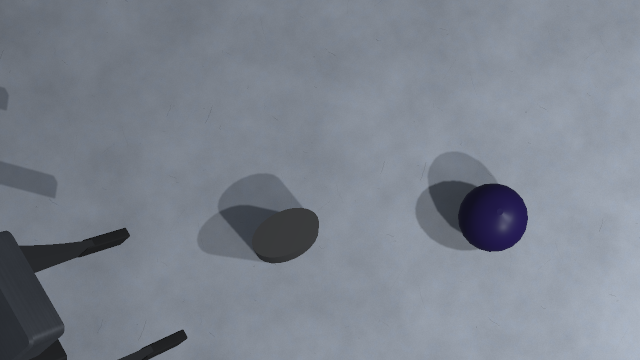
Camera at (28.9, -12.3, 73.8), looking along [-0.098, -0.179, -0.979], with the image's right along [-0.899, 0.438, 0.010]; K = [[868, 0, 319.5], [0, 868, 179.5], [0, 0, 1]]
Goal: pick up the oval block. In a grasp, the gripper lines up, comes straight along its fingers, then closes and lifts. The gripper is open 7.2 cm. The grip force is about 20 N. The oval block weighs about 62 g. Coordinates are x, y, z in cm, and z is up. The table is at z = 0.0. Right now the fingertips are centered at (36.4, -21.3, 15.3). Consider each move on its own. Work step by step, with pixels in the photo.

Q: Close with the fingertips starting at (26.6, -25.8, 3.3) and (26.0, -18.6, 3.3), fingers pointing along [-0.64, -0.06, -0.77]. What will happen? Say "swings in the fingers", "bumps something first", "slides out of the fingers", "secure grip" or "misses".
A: Open fingertips: (264, 197) and (309, 271)
Their height above the table: 3.3 cm
Way in: clear.
The fingers overlap it by 1.8 cm from their tips.
Width at the pads: 3.4 cm
Once gripped, the pads press on it head-on.
Weight: about 62 g
Center of mass: (286, 236)
The pads can hold that.
Answer: secure grip

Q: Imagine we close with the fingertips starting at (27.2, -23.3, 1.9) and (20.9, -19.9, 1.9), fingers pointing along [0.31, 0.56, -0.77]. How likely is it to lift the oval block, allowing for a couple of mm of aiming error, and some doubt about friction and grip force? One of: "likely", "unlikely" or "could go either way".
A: Open fingertips: (271, 230) and (357, 234)
Their height above the table: 1.9 cm
Way in: a finger hits the oval block at (270, 218).
Answer: unlikely
